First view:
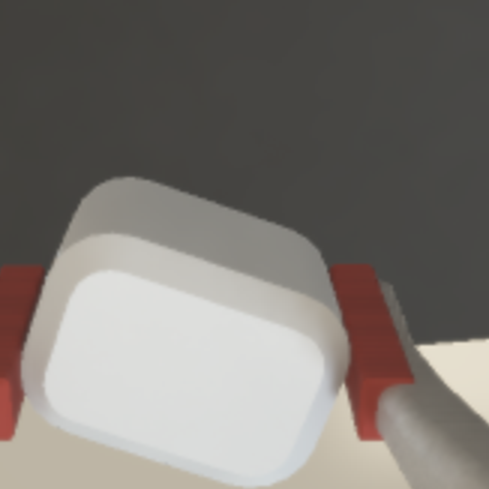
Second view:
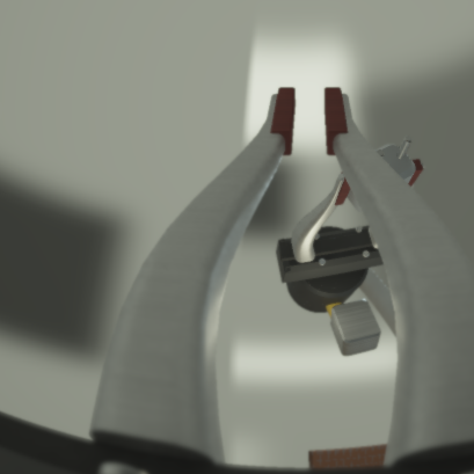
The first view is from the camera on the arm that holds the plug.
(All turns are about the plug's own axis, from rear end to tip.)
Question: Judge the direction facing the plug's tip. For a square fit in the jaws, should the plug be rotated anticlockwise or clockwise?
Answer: Clockwise

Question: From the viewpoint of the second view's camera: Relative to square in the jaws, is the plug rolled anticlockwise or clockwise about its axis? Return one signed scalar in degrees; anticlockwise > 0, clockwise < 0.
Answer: 19.5

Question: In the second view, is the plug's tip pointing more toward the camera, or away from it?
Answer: Toward
